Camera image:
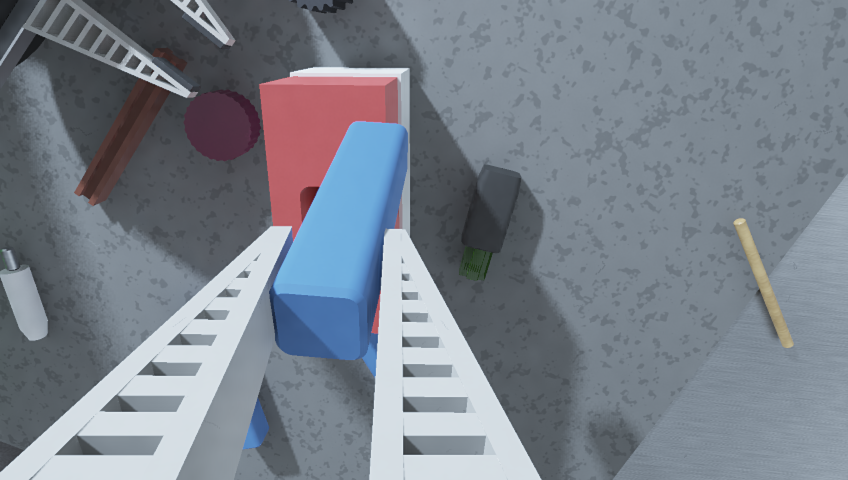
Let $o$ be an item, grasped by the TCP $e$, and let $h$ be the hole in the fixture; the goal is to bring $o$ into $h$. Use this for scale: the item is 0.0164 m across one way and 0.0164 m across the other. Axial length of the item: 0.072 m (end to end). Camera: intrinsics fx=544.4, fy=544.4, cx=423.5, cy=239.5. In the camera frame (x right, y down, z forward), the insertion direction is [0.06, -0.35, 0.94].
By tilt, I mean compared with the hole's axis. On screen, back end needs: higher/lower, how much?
Higher, 13°
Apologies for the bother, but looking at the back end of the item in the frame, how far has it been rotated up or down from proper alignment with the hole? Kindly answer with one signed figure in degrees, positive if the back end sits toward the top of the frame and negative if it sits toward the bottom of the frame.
-13°
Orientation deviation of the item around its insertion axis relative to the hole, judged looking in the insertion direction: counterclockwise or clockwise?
clockwise
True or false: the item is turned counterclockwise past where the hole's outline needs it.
False
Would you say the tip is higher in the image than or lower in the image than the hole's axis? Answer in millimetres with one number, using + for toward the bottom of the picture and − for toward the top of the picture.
-22.6
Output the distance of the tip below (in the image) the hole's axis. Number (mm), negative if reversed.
-22.6
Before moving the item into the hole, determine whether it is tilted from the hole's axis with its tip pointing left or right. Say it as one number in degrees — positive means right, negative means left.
1
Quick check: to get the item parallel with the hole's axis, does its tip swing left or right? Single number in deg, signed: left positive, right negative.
1
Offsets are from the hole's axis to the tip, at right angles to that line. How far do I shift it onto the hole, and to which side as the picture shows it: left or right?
18.6 mm to the left
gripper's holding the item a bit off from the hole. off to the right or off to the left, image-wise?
to the right
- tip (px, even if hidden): (378, 148)
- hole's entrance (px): (327, 212)
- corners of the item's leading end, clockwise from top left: (352, 123), (404, 126), (403, 173), (354, 169)
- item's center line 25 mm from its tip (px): (364, 192)
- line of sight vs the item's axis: 26°
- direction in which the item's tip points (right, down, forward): [0.07, -0.55, 0.83]
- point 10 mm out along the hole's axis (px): (319, 222)
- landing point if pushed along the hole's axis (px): (384, 141)
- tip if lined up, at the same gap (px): (318, 224)
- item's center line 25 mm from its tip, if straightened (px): (364, 169)
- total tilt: 13°
